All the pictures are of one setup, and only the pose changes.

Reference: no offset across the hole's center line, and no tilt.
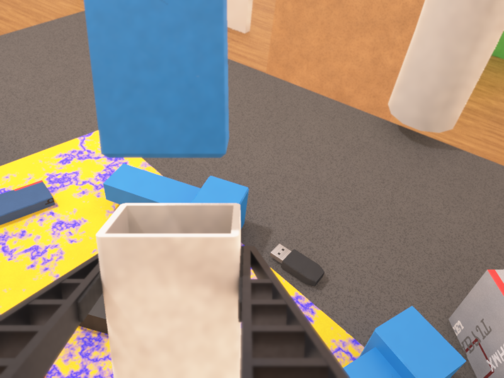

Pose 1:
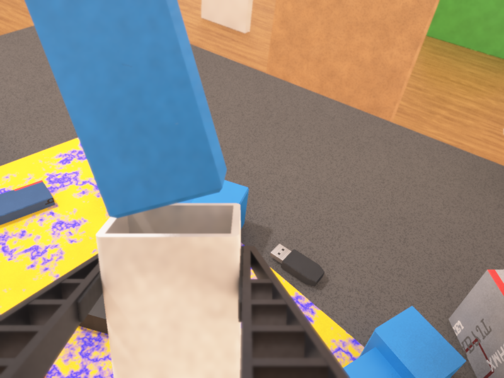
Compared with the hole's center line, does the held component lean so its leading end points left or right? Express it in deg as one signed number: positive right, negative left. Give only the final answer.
+14.6
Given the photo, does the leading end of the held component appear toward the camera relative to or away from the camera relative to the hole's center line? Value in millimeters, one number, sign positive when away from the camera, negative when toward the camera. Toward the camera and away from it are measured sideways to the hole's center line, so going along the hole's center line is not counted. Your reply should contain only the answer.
+0.3
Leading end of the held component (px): (173, 195)
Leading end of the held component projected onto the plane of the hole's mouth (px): (174, 217)
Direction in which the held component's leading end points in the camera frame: [0.26, 0.92, 0.28]
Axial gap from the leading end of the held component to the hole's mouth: 6.0 mm

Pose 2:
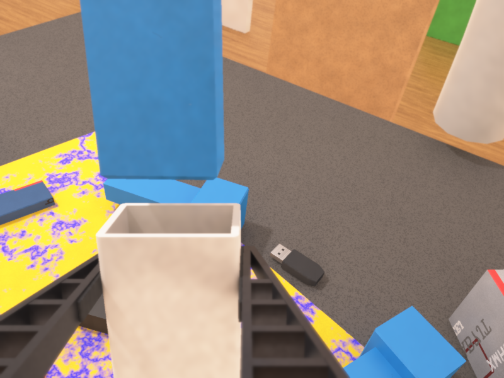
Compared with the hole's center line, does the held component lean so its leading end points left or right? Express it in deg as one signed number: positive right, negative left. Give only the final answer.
0.0
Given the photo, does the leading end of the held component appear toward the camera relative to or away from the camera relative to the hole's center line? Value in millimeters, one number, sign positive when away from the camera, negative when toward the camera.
+3.5
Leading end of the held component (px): (166, 171)
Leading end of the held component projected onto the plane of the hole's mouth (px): (169, 213)
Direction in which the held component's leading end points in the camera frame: [0.00, 0.95, 0.32]
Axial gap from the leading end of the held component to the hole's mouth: 11.7 mm

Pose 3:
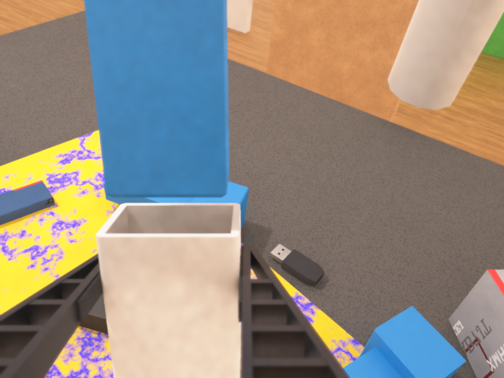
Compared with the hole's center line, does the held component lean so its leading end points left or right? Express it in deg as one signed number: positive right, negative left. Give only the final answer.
0.0
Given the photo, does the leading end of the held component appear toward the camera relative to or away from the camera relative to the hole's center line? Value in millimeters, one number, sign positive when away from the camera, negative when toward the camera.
+0.1
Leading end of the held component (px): (172, 187)
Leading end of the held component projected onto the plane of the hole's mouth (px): (174, 218)
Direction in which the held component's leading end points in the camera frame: [0.00, 0.95, 0.32]
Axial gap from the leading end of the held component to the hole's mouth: 8.2 mm

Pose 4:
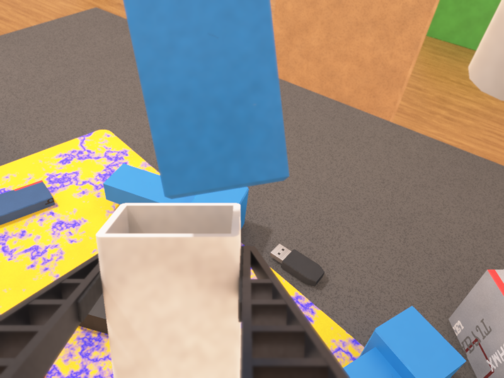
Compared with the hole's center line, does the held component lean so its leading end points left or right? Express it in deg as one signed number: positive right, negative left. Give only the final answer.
+7.7
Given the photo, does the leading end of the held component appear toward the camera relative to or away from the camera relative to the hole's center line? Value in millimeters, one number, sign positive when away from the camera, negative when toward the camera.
-5.2
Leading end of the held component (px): (226, 180)
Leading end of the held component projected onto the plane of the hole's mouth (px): (226, 223)
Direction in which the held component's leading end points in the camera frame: [0.14, 0.94, 0.31]
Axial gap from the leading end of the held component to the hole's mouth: 11.2 mm

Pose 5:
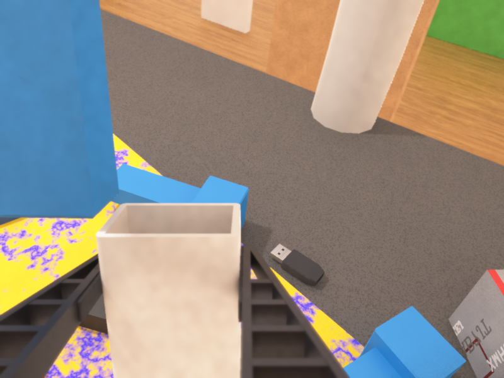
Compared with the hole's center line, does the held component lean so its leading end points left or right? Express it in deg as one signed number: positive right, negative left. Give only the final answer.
0.0
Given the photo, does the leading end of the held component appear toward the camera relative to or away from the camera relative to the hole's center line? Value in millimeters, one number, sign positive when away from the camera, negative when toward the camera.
+10.3
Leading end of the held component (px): (54, 207)
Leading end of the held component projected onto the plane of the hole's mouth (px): (56, 217)
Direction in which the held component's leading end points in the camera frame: [0.00, 0.95, 0.32]
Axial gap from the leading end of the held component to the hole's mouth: 2.9 mm

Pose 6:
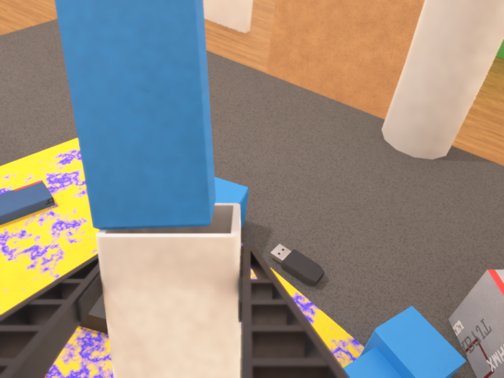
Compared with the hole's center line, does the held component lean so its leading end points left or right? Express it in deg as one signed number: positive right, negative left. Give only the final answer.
+2.1
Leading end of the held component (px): (159, 216)
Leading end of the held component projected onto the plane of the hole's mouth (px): (159, 219)
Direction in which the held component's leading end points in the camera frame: [0.04, 0.95, 0.32]
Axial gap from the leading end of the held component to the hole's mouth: 0.7 mm

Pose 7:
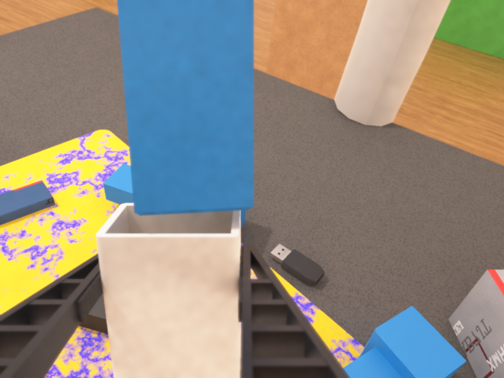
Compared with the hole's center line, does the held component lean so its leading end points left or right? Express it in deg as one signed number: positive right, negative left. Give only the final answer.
-0.2
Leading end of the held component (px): (194, 203)
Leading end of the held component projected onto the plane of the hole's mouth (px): (195, 217)
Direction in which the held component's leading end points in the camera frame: [0.00, 0.96, 0.27]
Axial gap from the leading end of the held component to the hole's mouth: 3.9 mm
